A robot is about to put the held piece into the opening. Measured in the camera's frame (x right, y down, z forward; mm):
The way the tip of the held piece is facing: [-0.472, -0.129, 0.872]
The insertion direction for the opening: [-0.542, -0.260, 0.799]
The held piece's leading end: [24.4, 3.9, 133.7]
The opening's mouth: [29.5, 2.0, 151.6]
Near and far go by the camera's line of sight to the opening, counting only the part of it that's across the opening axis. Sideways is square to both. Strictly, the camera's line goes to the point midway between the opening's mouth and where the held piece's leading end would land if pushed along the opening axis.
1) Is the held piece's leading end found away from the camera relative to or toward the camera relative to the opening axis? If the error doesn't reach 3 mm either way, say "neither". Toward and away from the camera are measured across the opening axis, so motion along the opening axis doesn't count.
Toward

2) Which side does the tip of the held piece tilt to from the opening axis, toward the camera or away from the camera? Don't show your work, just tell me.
Away

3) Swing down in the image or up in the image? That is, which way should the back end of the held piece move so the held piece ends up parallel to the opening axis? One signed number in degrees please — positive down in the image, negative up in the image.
6
